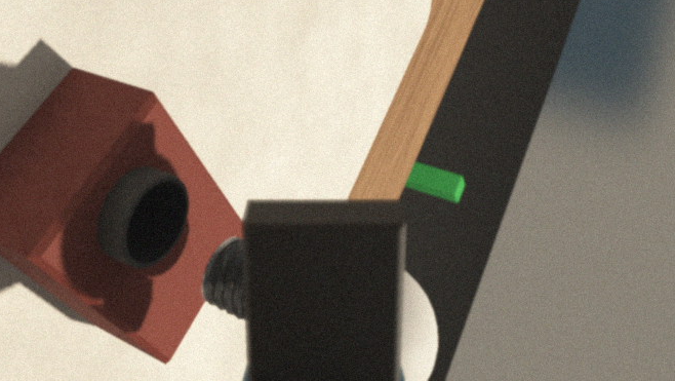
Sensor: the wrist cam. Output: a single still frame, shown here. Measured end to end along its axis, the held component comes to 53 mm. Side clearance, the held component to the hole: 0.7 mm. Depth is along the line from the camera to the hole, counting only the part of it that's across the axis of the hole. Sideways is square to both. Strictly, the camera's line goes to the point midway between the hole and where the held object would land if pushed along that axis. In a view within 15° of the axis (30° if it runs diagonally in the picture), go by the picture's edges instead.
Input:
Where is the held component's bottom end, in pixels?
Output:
x=222, y=268
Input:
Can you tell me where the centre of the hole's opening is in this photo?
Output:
x=158, y=222
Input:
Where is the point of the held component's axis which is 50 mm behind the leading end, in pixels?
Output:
x=415, y=361
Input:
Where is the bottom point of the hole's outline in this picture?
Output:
x=138, y=262
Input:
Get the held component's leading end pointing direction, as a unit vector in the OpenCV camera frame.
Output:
[-0.86, -0.26, 0.45]
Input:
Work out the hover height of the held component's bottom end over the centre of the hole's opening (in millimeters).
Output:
6 mm
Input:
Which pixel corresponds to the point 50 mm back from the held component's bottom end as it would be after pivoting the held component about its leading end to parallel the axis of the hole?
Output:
x=416, y=354
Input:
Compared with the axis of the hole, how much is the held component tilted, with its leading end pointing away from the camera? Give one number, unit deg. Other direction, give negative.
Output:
-1
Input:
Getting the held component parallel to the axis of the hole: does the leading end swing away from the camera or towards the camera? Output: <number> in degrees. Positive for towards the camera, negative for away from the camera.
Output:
-1
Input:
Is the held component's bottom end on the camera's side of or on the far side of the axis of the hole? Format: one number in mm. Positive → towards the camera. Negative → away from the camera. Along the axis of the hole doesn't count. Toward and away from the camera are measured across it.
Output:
-22
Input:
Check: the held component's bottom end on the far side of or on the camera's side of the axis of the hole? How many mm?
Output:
far side, 22 mm
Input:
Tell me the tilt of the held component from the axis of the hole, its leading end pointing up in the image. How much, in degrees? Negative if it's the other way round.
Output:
1
